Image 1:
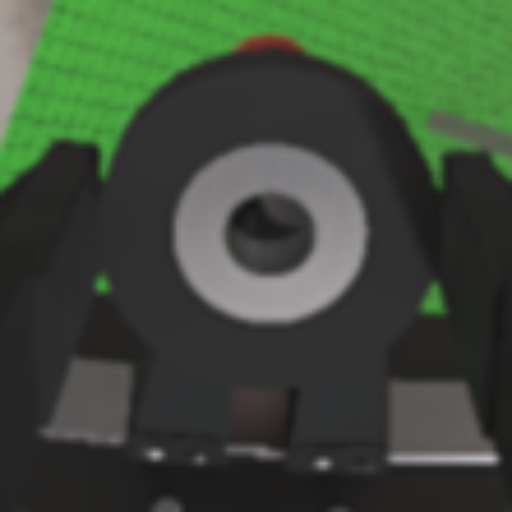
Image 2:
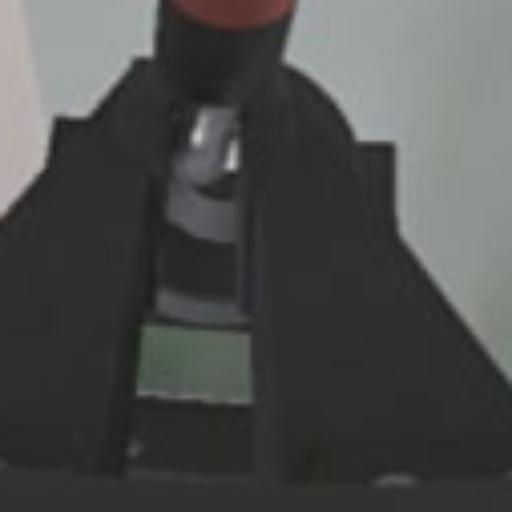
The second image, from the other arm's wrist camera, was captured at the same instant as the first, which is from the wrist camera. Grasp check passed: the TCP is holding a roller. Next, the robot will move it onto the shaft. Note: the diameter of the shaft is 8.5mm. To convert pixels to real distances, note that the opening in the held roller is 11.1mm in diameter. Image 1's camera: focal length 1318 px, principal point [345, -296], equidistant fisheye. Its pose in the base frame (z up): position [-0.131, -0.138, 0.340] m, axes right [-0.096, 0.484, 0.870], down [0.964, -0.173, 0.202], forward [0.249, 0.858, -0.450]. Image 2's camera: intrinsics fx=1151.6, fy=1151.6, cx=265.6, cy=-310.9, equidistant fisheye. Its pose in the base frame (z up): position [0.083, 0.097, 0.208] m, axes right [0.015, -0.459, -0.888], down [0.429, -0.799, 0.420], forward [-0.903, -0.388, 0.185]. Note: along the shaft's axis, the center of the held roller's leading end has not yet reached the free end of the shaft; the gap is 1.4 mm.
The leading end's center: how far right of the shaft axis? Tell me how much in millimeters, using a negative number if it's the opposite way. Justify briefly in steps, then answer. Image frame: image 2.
Leading end at [223, 167], shaft at [199, 158]
Gap along the axis ≈ 1.4 mm
Pushed straight on, it lands at [223, 163]
Its miss has a component of 25.5 px right
Scale that way ≈ 6.95 px/mm
Offset = 25.5 / 6.95 = 3.7 mm
Final answer: 3.7
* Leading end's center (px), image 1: [267, 202]
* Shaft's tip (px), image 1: [295, 195]
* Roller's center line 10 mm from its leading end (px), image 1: [269, 226]
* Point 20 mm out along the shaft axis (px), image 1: [308, 254]
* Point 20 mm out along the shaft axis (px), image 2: [189, 210]
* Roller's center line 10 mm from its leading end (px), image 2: [219, 191]
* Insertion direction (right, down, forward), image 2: [0.12, -0.74, -0.66]
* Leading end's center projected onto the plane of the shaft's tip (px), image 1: [266, 198]
